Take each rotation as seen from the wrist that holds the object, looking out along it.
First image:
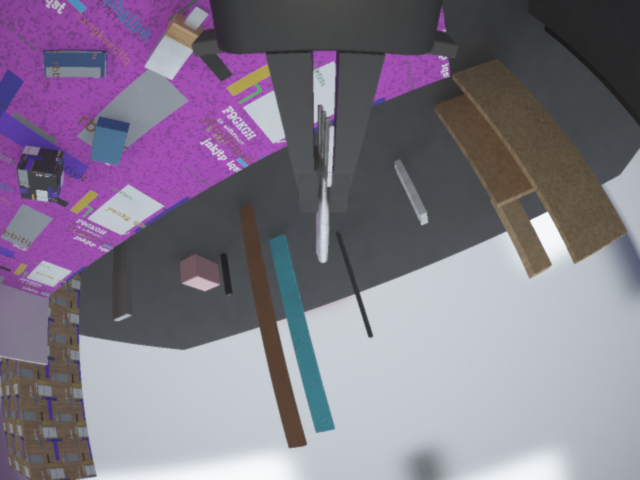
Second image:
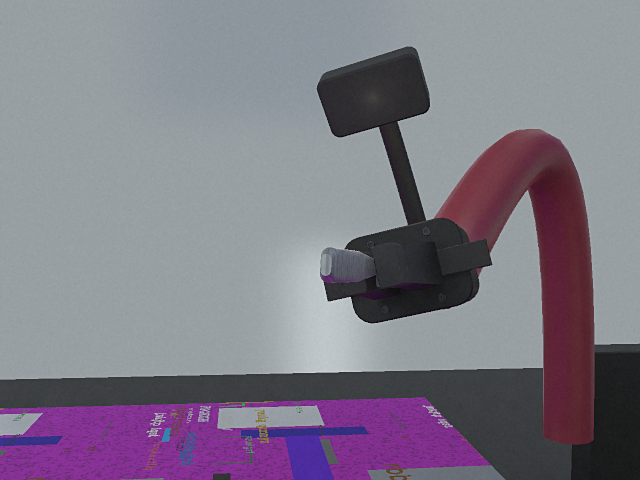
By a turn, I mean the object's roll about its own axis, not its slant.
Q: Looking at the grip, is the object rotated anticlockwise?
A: Yes

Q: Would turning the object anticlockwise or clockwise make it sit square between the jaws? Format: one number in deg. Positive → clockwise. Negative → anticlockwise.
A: 16
